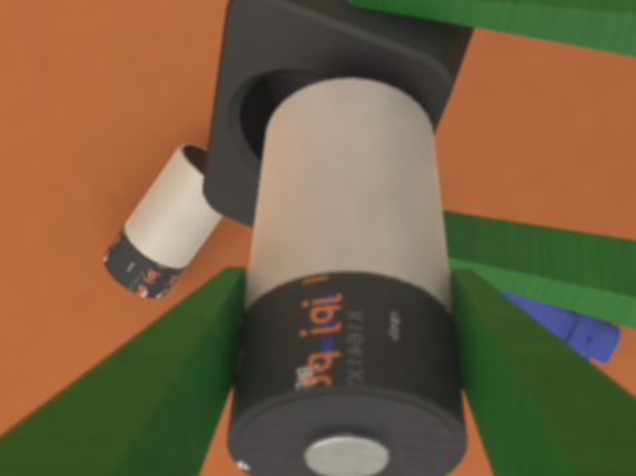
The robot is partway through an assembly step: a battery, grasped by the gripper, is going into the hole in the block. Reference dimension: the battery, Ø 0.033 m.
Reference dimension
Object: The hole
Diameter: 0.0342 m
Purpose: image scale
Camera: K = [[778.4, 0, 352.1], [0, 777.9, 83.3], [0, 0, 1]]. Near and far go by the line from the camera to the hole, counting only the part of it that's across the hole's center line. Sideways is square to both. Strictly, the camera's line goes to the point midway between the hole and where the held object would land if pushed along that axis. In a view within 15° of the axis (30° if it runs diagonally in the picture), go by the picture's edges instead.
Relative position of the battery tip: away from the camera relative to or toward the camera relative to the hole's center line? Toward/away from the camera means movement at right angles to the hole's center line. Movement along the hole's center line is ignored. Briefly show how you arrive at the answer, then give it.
Tip at x=349, y=142, hole at x=309, y=143
Gap along the axis ≈ 4.9 mm
Pushed straight in, it lands at x=357, y=126
Its miss has a component of 36.7 px toward the camera
Scale that way ≈ 3.4 px/mm
Offset = 36.7 / 3.4 = 10.8 mm
So: Toward
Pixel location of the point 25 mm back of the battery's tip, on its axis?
x=348, y=242
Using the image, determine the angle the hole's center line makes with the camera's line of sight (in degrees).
47°
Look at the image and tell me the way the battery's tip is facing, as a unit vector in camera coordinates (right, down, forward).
[0.00, -0.63, 0.77]
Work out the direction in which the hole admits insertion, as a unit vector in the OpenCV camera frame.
[0.31, -0.59, 0.75]
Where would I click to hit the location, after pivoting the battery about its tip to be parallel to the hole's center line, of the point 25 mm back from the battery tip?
x=304, y=234
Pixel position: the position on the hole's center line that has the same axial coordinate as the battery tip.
x=301, y=158
